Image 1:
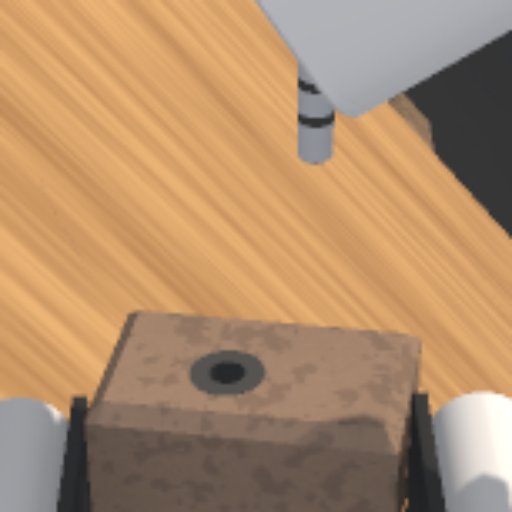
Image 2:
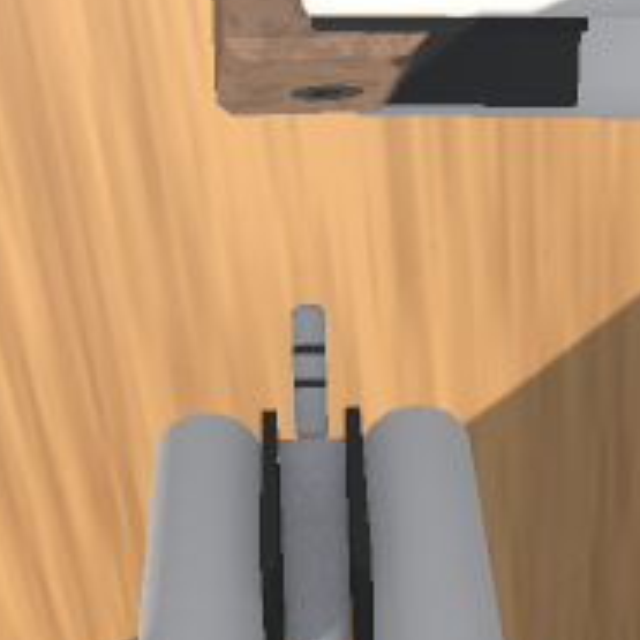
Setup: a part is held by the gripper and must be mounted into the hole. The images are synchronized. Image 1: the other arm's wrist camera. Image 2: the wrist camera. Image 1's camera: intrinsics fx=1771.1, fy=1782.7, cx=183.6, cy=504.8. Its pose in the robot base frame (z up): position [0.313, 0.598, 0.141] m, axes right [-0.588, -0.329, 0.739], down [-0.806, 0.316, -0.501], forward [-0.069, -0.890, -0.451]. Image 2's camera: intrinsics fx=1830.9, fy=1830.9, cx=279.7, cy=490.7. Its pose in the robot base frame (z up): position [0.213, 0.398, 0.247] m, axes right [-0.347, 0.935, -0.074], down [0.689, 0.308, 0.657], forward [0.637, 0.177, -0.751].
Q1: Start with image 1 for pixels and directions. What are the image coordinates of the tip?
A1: (314, 158)

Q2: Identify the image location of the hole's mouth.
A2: (227, 373)

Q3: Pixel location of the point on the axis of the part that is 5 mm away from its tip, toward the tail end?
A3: (315, 111)

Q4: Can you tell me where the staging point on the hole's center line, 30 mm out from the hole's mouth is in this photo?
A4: (217, 114)

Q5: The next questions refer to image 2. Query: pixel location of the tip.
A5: (307, 305)

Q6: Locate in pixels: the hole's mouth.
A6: (327, 92)

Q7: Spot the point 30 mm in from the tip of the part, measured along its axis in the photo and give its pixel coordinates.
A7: (316, 591)

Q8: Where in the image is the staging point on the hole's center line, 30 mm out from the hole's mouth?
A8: (337, 366)

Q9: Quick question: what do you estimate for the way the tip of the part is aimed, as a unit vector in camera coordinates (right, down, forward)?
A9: [-0.03, -1.00, 0.00]

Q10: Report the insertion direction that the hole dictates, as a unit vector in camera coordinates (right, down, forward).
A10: [-0.04, -1.00, -0.02]

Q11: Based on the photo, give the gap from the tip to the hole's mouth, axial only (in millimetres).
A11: 24.0 mm

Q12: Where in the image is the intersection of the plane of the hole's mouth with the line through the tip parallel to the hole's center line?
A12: (299, 76)

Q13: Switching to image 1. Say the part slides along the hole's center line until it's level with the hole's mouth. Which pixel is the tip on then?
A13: (314, 360)

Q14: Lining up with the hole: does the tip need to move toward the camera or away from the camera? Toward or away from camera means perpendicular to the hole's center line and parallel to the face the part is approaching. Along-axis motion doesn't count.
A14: toward

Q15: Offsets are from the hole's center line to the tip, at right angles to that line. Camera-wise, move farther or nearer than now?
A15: Nearer

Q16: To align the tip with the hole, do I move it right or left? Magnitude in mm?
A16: left, 9.3 mm

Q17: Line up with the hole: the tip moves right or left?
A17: left

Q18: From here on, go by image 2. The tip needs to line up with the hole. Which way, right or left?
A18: right

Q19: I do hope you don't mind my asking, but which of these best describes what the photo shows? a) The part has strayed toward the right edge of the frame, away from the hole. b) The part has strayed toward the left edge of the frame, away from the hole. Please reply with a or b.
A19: b
